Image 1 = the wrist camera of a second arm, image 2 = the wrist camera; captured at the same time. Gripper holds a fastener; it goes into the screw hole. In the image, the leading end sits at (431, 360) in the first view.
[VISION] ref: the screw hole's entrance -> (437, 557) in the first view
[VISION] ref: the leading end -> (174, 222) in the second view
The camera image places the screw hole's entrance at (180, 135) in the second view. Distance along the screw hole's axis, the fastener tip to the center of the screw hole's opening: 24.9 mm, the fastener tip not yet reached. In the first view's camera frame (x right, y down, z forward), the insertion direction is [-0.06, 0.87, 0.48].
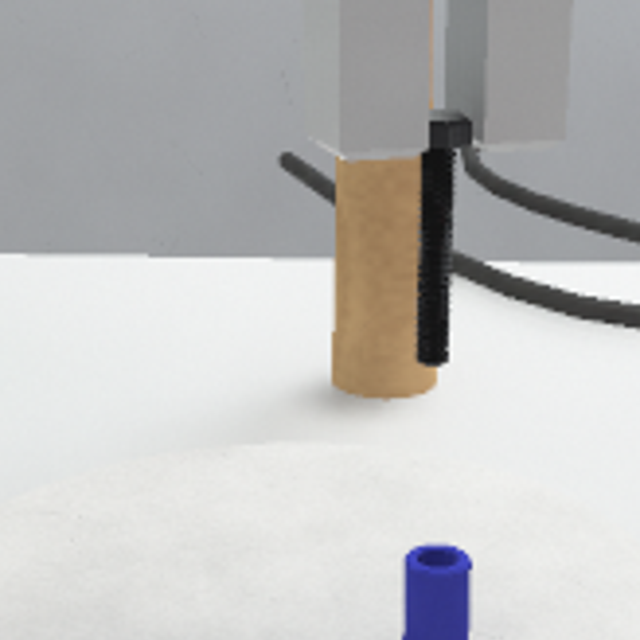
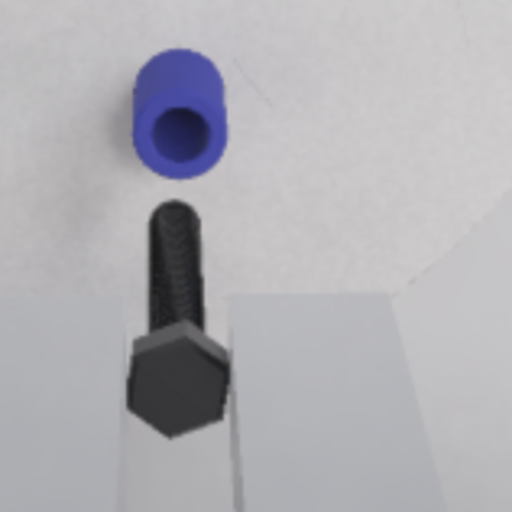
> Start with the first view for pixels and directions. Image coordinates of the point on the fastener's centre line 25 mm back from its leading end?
(438, 141)
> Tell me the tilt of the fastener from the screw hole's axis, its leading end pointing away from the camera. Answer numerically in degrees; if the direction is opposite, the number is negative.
+1
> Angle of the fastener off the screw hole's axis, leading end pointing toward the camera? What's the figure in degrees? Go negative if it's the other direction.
-1
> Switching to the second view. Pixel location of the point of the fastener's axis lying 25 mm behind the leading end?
(177, 371)
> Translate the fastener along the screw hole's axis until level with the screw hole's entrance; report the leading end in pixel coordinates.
(173, 120)
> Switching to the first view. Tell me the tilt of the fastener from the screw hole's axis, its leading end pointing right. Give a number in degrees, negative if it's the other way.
-1
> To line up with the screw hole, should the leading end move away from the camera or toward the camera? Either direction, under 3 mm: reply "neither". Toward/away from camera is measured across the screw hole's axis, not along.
neither
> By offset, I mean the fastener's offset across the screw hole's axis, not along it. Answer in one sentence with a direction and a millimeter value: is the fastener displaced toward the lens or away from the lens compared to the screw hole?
It is displaced 1.0 mm away from the lens.
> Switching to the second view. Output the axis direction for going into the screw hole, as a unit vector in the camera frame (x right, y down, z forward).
[0.00, -0.28, 0.96]
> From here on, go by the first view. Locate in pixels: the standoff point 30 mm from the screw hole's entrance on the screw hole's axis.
(442, 321)
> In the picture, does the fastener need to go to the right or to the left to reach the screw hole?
It needs to go to the right.
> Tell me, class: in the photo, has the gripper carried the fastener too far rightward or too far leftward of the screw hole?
It has carried it too far leftward.
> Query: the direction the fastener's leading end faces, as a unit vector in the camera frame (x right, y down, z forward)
[-0.08, 0.86, 0.50]
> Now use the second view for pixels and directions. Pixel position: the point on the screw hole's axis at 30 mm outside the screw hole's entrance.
(183, 265)
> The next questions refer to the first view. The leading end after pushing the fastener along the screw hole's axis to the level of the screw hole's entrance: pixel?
(428, 553)
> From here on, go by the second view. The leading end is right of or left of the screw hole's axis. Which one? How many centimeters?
Left, 0.06 cm
